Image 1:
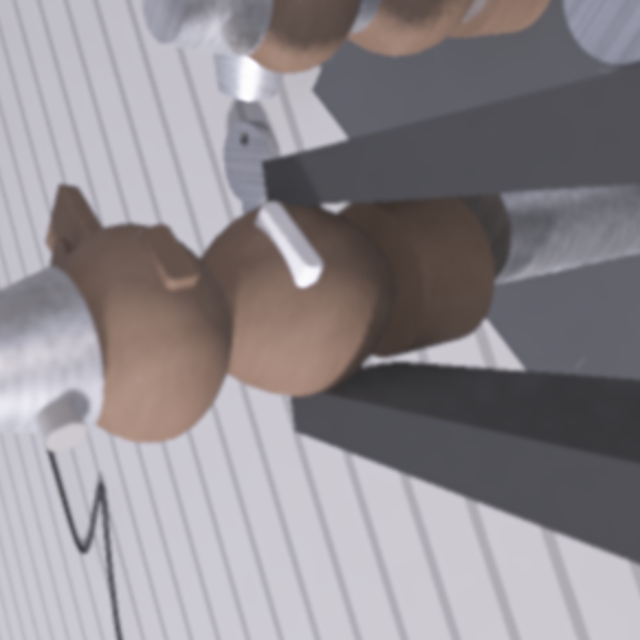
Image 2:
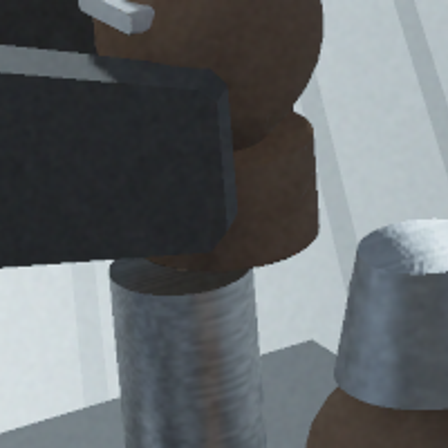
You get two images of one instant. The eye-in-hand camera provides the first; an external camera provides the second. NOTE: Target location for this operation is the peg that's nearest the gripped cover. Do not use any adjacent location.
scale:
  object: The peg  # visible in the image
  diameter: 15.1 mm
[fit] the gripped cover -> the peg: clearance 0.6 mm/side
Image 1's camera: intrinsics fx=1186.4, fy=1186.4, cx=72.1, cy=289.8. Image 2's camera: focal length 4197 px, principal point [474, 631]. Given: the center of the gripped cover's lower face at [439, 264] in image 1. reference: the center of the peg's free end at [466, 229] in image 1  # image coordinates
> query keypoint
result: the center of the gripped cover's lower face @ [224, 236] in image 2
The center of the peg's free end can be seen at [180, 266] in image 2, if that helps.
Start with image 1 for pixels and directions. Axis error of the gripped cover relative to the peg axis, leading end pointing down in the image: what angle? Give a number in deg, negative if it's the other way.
-0.9
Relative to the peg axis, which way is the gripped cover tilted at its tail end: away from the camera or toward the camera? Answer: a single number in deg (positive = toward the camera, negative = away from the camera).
-0.1
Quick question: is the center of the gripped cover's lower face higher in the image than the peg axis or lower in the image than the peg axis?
lower
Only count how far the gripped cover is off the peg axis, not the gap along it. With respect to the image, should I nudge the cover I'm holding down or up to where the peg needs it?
up
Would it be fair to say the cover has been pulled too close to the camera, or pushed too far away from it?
pushed
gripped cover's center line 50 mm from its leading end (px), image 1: [93, 343]
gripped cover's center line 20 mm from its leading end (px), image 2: [211, 55]
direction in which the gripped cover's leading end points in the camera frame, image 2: [0.04, 0.88, 0.46]
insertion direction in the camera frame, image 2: [0.05, 0.88, 0.48]
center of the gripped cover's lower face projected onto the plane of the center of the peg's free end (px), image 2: [226, 251]
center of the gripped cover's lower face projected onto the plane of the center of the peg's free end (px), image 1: [449, 262]
